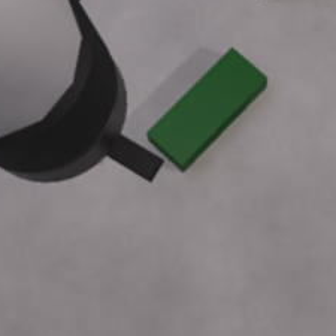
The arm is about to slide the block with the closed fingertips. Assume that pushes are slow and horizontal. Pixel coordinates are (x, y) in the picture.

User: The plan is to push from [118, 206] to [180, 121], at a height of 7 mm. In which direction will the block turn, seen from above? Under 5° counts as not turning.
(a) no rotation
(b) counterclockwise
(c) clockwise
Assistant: c
